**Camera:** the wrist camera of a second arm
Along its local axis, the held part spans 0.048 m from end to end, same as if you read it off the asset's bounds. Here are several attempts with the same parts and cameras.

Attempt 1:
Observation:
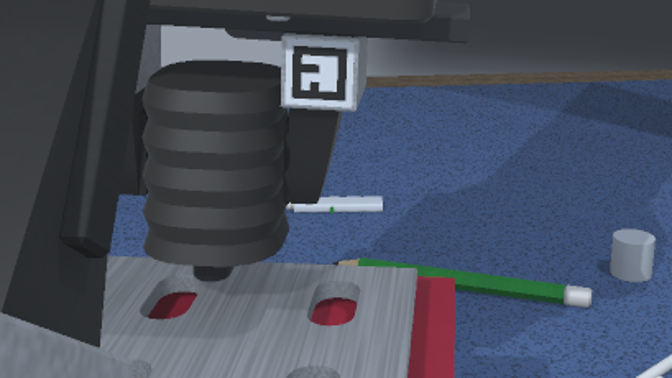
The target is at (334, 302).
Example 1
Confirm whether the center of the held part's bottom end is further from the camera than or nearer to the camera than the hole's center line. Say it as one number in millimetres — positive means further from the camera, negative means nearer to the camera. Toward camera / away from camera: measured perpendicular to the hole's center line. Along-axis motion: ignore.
+7.5

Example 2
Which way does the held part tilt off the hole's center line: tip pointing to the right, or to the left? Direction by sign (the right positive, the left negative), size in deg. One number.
-1

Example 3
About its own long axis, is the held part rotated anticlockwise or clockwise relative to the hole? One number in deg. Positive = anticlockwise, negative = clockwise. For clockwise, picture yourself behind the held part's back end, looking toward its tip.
0
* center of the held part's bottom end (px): (218, 263)
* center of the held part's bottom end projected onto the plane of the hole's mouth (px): (218, 293)
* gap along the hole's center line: 7.9 mm

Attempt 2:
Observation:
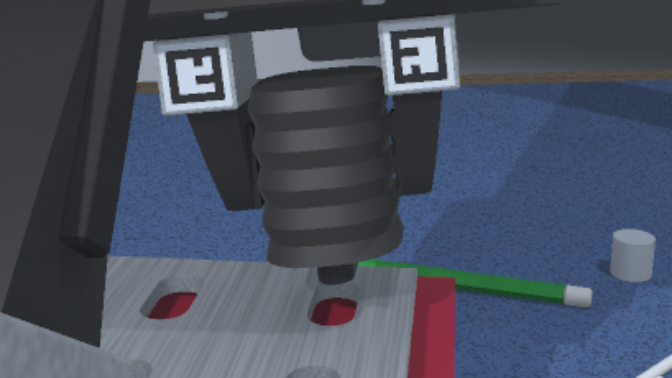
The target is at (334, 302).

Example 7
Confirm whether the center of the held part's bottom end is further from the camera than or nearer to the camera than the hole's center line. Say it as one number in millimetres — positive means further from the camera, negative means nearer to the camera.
+0.2

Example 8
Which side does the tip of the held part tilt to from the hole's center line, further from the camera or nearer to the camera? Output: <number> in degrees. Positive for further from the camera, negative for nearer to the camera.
-5

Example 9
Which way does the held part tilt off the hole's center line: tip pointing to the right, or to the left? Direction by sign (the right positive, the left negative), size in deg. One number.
+8

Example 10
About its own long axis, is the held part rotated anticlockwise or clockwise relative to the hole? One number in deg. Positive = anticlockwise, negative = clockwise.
0
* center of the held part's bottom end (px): (340, 268)
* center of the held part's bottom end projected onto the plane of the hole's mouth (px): (339, 301)
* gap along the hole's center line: 8.7 mm

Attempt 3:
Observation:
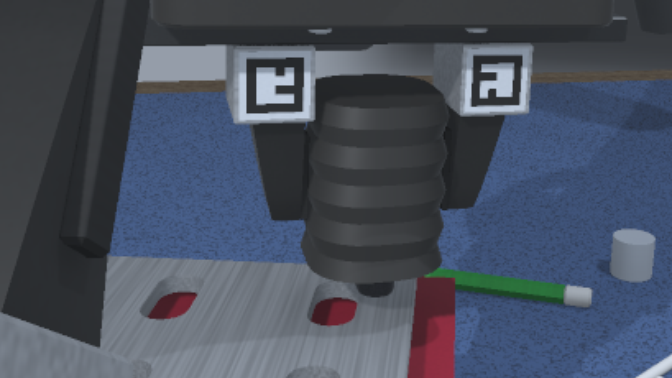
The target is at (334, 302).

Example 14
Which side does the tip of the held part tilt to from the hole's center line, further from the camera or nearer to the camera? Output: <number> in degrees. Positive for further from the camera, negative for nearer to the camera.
0

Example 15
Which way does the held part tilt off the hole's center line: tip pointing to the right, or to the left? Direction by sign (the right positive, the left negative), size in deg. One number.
0

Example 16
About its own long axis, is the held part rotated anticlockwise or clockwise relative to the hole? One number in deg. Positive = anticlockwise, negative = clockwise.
+17
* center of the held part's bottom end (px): (369, 278)
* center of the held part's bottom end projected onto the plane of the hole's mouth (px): (369, 303)
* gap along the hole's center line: 6.7 mm

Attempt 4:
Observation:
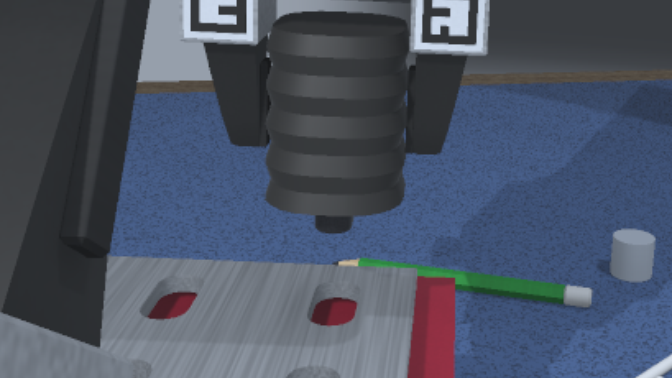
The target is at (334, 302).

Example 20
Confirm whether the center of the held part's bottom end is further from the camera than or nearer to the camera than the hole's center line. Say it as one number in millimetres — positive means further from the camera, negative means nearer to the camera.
0.0

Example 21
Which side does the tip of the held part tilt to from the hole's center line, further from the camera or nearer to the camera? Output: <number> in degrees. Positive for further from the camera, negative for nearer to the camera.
0

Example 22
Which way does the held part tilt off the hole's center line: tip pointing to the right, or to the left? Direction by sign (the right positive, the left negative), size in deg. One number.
0

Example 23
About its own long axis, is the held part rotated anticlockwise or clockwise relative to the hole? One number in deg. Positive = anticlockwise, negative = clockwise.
0
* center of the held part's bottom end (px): (336, 217)
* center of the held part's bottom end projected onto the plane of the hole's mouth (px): (334, 302)
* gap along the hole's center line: 22.3 mm

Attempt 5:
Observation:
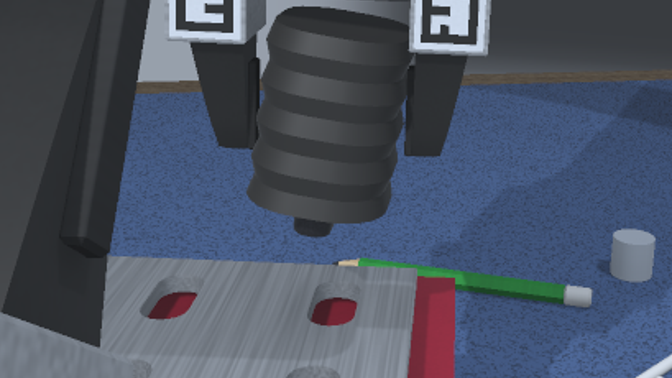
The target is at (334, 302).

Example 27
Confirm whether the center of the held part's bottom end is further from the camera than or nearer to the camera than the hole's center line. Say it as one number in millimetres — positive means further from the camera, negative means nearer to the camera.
-4.8

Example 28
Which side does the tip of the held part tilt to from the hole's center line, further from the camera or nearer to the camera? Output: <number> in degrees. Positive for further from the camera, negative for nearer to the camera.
+1

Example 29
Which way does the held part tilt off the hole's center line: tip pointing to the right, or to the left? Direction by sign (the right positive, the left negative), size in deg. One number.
-7

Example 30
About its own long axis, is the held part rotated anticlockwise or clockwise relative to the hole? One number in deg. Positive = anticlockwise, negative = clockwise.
-3
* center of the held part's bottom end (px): (317, 219)
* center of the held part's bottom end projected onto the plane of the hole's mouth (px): (315, 311)
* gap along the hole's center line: 23.6 mm

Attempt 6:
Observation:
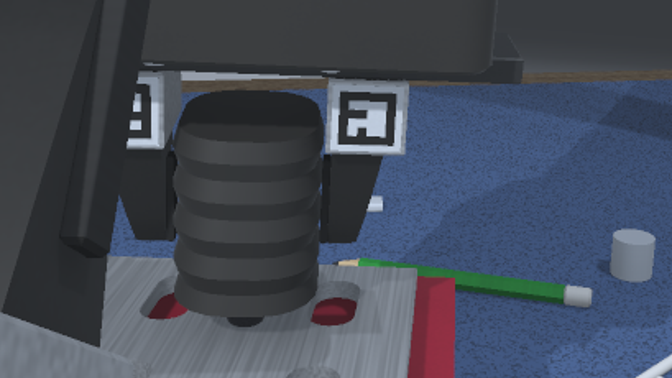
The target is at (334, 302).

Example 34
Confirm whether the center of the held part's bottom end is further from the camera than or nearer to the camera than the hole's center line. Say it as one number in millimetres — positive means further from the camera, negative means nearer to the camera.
-4.8

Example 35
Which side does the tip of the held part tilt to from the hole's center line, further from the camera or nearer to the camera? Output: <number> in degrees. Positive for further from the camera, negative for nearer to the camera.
+5

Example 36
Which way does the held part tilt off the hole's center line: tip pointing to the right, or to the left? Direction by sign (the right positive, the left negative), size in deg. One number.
-1

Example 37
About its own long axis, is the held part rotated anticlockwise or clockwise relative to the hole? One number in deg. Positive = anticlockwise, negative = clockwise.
+7
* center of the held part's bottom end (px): (248, 302)
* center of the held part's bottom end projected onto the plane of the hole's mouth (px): (248, 313)
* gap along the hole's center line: 2.9 mm

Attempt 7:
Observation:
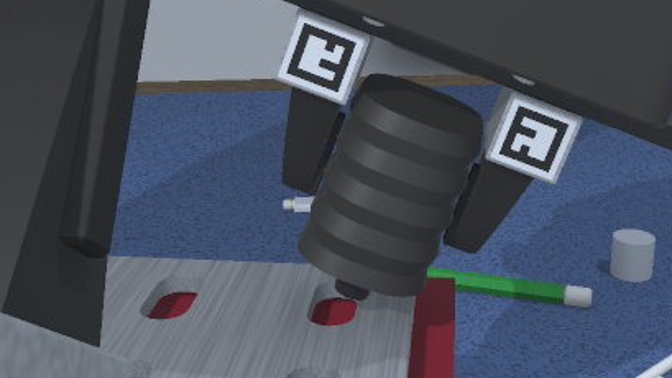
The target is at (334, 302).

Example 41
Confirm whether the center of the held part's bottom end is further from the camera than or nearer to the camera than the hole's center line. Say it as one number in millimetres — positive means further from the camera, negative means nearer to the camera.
-1.6

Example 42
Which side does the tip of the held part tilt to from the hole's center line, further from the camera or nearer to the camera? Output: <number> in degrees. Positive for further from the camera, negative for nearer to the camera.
+3

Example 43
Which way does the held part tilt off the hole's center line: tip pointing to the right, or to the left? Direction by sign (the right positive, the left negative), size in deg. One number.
-18

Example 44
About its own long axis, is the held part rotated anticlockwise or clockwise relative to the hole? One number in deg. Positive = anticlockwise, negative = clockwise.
-1
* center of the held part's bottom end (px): (354, 279)
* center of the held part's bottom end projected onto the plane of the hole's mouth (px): (353, 304)
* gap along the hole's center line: 6.8 mm

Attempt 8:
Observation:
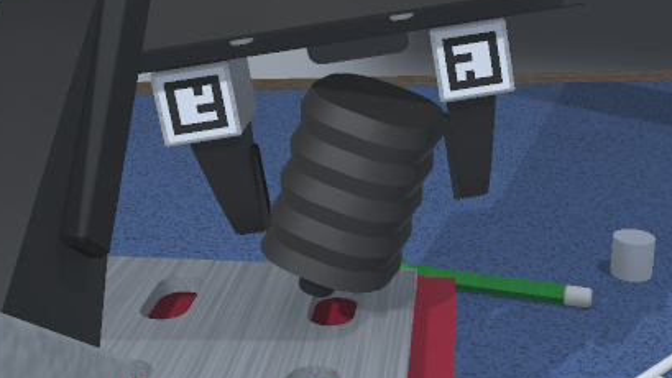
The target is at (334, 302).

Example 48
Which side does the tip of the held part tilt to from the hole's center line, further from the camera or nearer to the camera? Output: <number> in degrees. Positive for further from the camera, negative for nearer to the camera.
+3

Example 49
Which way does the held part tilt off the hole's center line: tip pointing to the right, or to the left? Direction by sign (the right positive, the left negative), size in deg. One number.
-14

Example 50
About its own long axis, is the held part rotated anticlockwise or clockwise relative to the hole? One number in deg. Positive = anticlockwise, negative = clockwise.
-13
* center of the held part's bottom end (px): (325, 278)
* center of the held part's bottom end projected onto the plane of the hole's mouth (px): (324, 301)
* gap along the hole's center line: 6.3 mm
